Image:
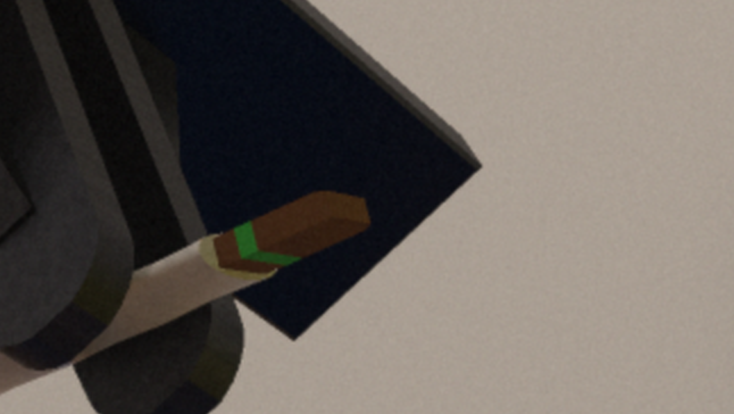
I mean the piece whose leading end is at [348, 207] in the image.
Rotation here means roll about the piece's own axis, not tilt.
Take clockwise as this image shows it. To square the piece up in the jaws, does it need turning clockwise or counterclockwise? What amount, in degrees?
24° clockwise
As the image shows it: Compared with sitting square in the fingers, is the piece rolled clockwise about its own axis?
no
